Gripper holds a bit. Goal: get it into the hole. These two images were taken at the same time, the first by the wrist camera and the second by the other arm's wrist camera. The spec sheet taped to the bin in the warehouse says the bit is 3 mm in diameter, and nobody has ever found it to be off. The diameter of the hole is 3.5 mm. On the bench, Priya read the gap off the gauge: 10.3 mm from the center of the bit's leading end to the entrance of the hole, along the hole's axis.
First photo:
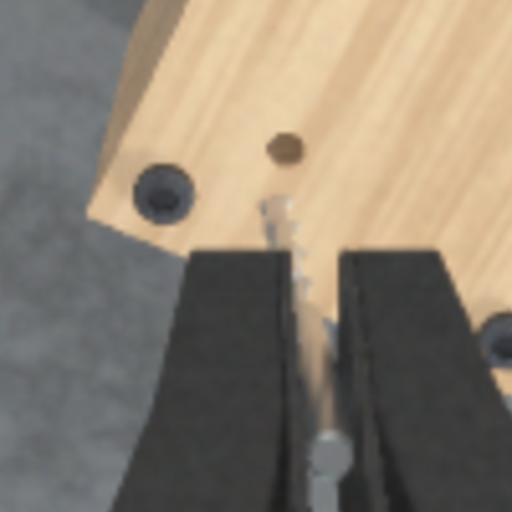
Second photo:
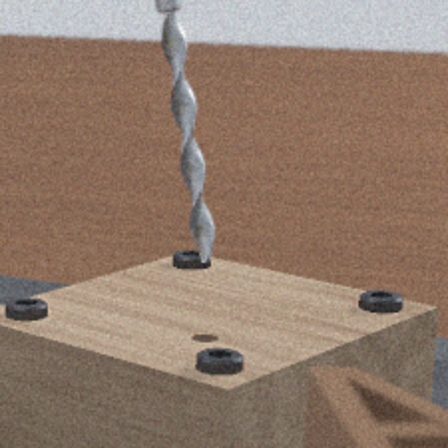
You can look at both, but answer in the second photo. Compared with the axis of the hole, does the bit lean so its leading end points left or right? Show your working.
Leading end at [206, 260]
30 mm back along its center line: [170, 17]
If it were straight, that would be at [214, 14]
The difference has a component of 45.0 px left
At about 8.42 px/mm, that's 45.0 / 8.42 = 5.3 mm
Its rear end leans asin(5.3 / 30) = 10° that way, so its leading end points right
So: Right

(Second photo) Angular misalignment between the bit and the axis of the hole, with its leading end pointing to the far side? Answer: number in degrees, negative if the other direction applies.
-8

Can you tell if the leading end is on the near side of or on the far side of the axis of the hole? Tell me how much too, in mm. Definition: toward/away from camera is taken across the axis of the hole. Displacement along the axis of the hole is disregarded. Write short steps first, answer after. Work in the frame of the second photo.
The second photo: leading end at [206, 260], hole at [204, 338]
The first photo: leading end at [276, 202], hole at [285, 149]
Let g be the gap along the axis, d the offset away from the second photo's camera, and s the offset to the right in the second photo
s ≈ -0.1 mm
In the second photo it looks 9.6 mm out along the axis: 0.95 g + 0.3 d = 9.6
In the first photo it looks -0.5 mm across the axis (right is positive): 0.96 d + 0.27 s = -0.5
Solving: g = 10.3 mm, d = -0.5 mm
So: 0.5 mm to the near side
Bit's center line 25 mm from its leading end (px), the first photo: [296, 294]
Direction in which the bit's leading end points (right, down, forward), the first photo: [-0.02, -0.27, 0.96]
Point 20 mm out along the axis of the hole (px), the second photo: [210, 182]
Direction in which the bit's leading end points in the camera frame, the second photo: [0.17, 0.97, 0.17]
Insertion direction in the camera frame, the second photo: [0.01, 0.95, 0.32]
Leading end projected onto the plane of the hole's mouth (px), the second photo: [203, 339]
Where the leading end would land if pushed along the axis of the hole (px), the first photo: [279, 149]
